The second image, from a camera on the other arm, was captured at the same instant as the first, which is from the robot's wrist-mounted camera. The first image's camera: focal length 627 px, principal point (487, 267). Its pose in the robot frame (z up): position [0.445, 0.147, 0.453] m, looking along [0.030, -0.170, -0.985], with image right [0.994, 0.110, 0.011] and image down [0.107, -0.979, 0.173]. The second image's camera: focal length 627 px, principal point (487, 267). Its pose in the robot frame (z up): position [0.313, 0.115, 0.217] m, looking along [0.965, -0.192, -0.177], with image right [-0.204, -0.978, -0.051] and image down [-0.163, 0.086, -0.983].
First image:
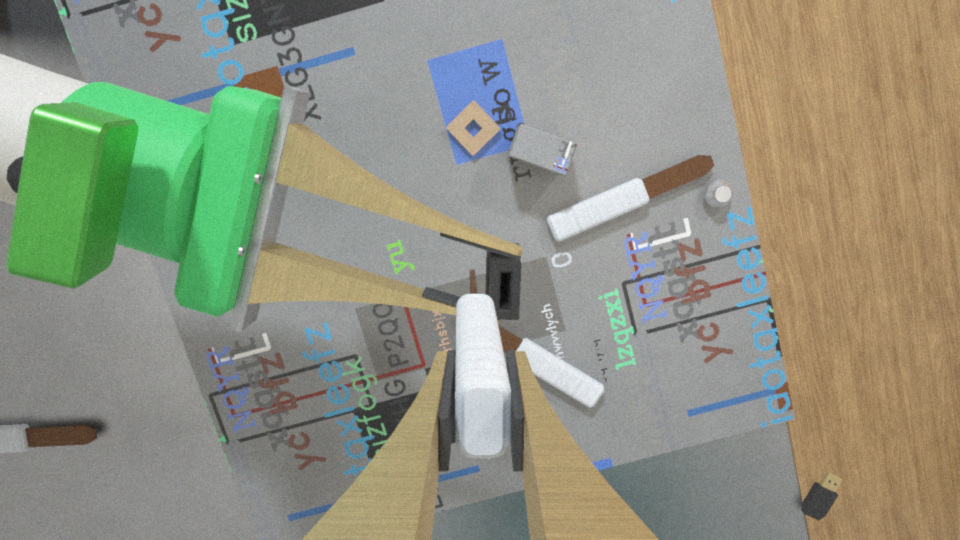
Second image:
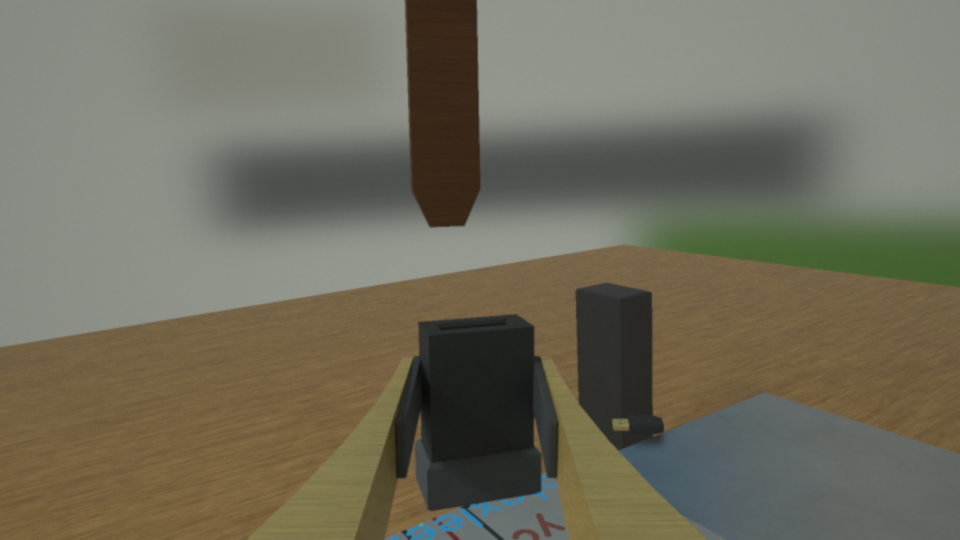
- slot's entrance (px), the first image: (505, 291)
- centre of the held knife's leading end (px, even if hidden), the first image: (471, 283)
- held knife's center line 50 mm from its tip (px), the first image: (475, 319)
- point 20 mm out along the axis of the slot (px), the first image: (507, 303)
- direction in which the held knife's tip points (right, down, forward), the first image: [-0.05, -0.22, 0.97]
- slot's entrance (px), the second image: (475, 324)
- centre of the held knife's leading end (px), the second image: (447, 226)
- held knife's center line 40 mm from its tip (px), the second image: (442, 35)
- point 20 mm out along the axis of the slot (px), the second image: (474, 245)
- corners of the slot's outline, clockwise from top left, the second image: (439, 324), (505, 319), (511, 323), (443, 329)
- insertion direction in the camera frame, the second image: [0.01, 0.99, 0.16]
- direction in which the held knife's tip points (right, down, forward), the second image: [0.02, 0.99, 0.13]
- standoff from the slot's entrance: 26 mm
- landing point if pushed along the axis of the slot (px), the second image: (449, 343)
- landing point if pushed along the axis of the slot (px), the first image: (472, 268)
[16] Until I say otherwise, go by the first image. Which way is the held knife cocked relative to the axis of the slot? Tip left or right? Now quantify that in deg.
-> left, 2 deg
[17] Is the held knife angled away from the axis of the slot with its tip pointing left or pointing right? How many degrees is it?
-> left, 2 deg
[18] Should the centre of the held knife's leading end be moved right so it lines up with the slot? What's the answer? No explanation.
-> yes
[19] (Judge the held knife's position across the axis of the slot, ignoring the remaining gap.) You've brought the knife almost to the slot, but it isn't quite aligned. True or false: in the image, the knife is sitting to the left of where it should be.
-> True
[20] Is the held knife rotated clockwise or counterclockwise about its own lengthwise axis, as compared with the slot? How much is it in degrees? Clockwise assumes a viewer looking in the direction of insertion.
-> counterclockwise, 1 deg
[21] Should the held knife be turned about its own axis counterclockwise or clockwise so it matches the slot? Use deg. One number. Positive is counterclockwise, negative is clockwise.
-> -1
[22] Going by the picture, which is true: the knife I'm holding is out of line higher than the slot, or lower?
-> higher
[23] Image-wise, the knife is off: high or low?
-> High
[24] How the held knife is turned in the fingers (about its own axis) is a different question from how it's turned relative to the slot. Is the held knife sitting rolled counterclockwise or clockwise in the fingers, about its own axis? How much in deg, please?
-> 0 deg
